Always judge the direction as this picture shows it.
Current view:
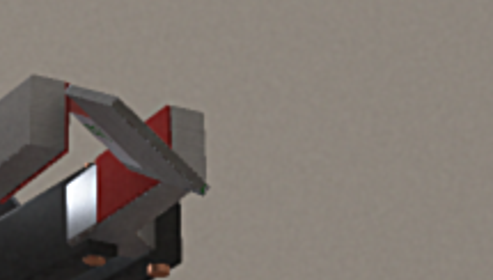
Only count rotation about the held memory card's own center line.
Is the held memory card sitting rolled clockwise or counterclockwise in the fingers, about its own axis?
clockwise

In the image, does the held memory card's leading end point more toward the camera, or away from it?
toward

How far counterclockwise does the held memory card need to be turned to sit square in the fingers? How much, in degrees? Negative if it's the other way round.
30
